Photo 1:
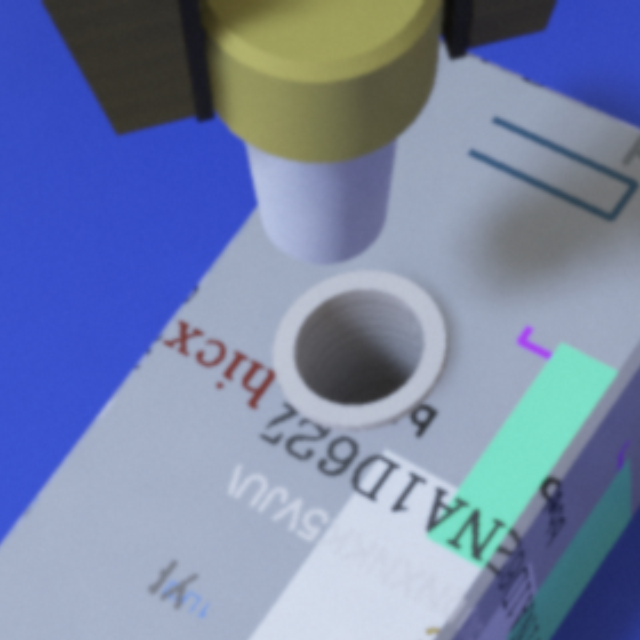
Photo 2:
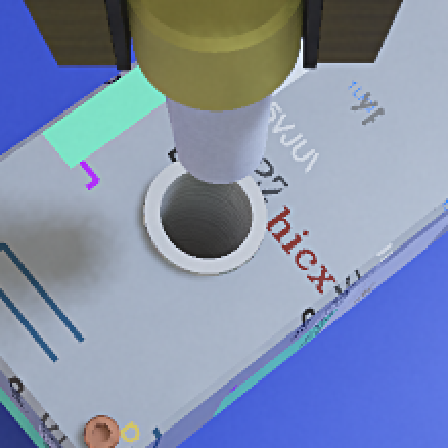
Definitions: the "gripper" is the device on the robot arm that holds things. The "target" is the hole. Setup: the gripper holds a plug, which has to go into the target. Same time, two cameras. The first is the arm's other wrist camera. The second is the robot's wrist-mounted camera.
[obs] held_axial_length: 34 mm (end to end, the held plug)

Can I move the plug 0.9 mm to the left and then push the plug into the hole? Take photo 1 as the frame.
Not yet. Swing the plug's rear end 8° to the left and 7° away from the viewer, pivoting on its bottom. Then make that move, and slide it straight in.
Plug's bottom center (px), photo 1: [323, 207]
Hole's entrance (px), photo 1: [358, 346]
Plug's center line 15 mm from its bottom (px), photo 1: [320, 114]
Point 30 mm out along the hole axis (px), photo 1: [304, 179]
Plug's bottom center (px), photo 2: [220, 143]
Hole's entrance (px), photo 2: [206, 213]
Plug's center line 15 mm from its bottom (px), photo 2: [218, 76]
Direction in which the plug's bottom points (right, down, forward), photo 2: [-0.01, 0.25, 0.97]
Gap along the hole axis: 25.1 mm
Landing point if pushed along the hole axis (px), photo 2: [200, 213]
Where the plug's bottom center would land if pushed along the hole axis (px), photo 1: [366, 343]
